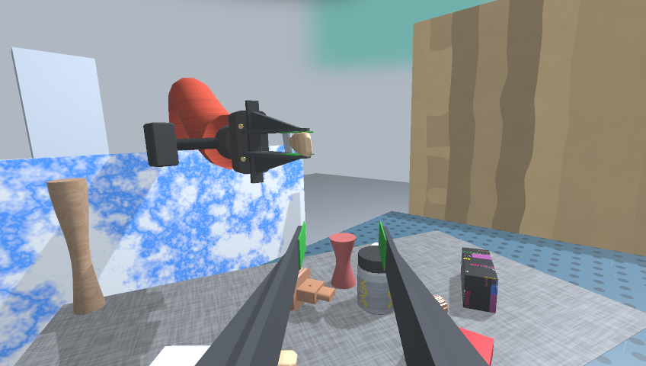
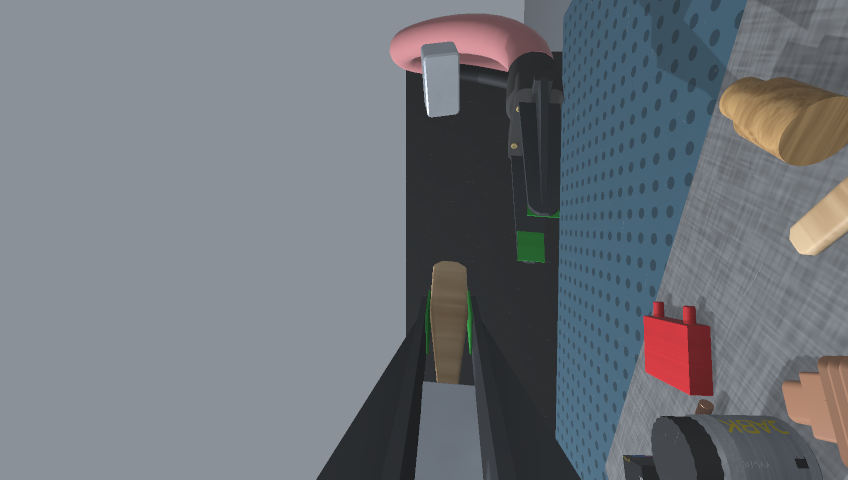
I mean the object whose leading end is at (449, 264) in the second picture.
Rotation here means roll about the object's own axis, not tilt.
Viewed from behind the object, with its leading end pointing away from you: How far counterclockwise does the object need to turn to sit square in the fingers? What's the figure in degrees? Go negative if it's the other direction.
6
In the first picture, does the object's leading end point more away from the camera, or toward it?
toward
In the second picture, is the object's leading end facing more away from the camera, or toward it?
away
